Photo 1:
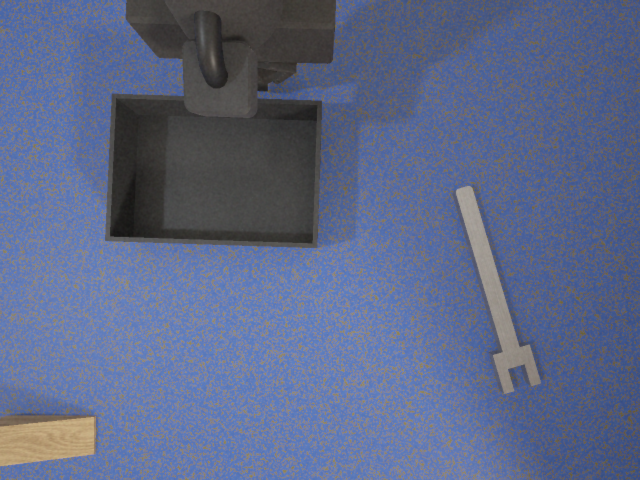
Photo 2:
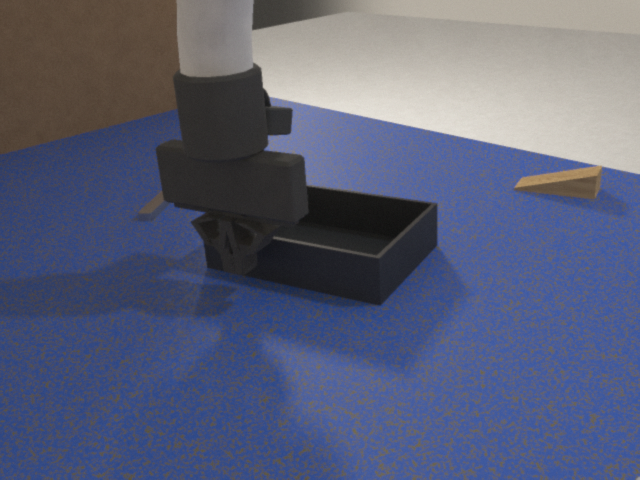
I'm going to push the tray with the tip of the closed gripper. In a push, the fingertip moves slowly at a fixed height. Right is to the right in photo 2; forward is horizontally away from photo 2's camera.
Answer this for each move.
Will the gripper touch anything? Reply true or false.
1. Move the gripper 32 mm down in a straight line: true
